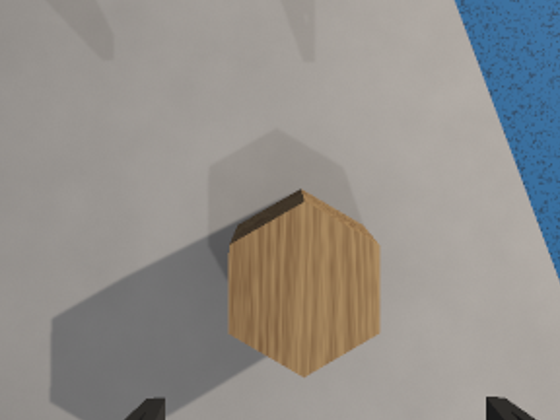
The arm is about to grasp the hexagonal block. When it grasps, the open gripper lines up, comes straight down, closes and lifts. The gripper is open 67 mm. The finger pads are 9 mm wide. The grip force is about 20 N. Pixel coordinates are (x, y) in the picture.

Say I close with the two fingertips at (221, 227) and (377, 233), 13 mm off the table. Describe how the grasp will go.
It's held firmly, and lifts cleanly.
